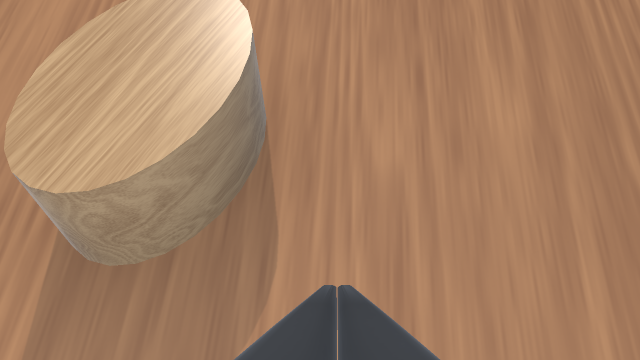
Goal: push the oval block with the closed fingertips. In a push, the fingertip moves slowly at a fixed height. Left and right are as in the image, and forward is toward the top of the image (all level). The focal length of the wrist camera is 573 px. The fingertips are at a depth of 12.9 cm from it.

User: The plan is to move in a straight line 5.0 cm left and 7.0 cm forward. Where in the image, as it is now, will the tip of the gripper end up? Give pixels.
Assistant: (165, 76)

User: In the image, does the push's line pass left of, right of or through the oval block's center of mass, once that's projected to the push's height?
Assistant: Right of it

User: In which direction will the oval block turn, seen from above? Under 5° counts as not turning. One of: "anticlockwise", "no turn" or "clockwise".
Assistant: anticlockwise
